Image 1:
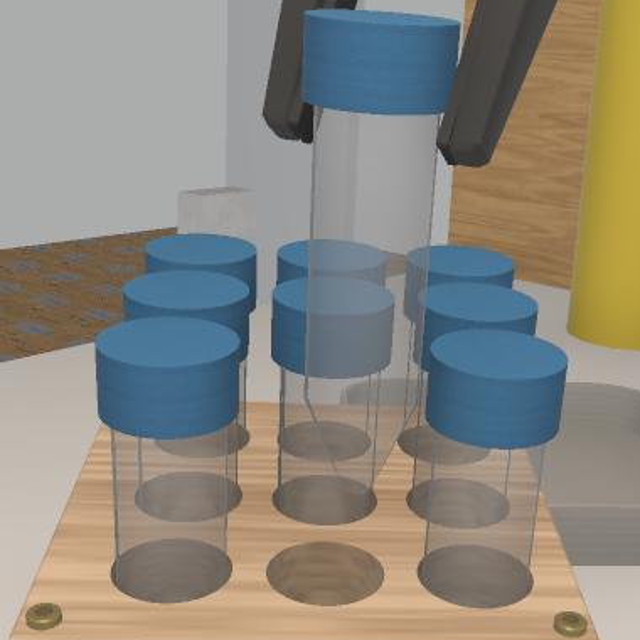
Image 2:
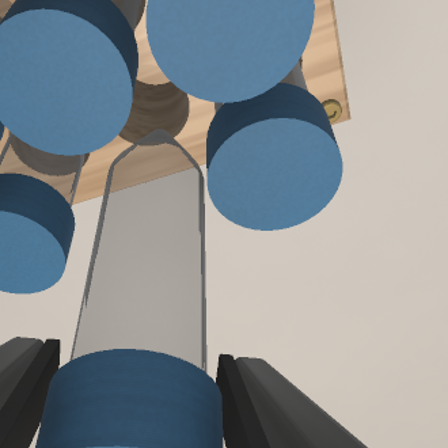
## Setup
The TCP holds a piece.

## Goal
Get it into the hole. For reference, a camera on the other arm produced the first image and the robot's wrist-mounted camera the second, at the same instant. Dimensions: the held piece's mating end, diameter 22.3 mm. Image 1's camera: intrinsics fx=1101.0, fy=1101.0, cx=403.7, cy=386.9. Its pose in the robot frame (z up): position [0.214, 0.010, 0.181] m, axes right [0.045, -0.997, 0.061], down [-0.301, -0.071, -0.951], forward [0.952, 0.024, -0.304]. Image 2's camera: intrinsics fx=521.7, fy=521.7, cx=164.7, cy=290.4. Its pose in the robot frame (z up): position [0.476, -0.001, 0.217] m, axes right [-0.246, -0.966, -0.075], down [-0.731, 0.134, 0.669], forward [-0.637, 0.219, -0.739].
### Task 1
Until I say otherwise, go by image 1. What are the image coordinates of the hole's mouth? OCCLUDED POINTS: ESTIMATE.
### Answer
(325, 572)

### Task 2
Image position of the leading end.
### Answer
(356, 488)

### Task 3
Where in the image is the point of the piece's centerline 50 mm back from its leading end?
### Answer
(369, 249)

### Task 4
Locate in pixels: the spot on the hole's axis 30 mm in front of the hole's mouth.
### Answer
(331, 443)

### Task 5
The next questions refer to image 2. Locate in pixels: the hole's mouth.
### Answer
(146, 107)

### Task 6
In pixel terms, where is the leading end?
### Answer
(159, 138)

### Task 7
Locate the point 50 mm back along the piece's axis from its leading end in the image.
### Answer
(146, 278)

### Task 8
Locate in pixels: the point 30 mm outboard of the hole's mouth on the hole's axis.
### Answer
(137, 167)

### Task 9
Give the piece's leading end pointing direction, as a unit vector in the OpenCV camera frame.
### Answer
[0.04, -0.73, 0.68]

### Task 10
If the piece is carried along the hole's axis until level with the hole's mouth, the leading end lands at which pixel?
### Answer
(163, 101)

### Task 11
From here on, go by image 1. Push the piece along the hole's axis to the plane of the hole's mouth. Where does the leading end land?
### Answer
(351, 572)

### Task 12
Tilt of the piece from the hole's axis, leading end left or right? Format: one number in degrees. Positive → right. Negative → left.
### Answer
0

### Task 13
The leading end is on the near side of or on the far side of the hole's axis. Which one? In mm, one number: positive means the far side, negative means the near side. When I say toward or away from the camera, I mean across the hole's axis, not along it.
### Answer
+0.3

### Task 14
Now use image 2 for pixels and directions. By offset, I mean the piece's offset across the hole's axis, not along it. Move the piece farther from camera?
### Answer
Yes

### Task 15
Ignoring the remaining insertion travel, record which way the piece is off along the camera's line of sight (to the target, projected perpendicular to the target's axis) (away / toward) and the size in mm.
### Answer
Toward, 2.7 mm
